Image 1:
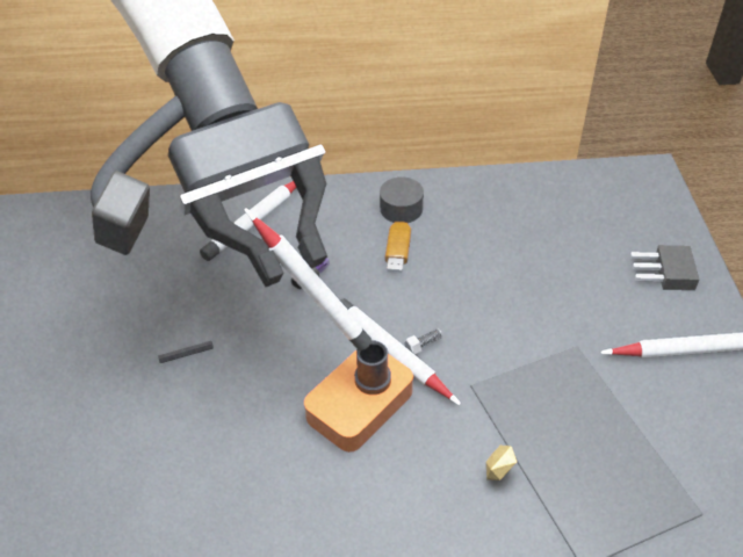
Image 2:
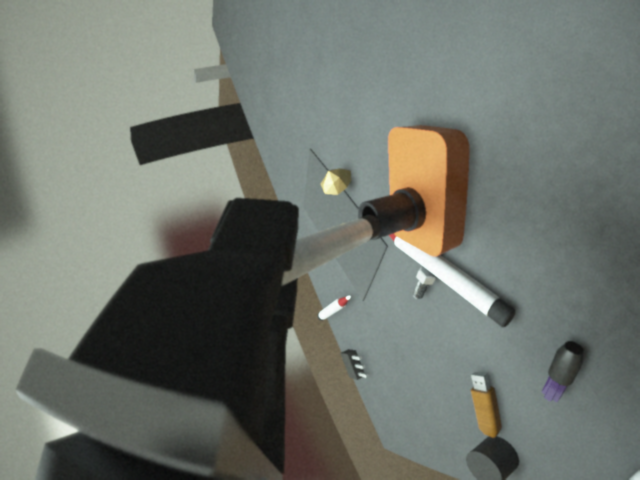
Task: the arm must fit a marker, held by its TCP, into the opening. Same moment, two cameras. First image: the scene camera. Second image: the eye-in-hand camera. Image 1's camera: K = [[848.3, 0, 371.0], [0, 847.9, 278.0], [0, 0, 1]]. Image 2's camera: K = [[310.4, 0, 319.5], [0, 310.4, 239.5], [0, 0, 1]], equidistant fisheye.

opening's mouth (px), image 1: (372, 352)
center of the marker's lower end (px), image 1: (365, 344)
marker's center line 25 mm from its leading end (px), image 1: (343, 320)
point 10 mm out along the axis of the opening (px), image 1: (372, 342)
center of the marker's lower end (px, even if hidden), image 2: (370, 226)
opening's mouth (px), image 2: (368, 221)
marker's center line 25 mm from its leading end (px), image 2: (349, 235)
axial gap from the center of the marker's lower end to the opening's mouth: 3.1 mm
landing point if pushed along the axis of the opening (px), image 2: (375, 225)
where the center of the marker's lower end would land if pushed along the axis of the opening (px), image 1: (365, 347)
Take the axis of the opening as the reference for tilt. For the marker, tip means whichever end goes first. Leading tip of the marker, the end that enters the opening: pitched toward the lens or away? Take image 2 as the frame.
Away
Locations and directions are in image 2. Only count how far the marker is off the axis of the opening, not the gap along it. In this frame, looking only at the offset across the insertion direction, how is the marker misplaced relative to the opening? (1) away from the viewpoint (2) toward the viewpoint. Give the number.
2
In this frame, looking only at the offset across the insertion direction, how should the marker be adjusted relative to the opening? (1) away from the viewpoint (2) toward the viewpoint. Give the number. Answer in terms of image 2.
1
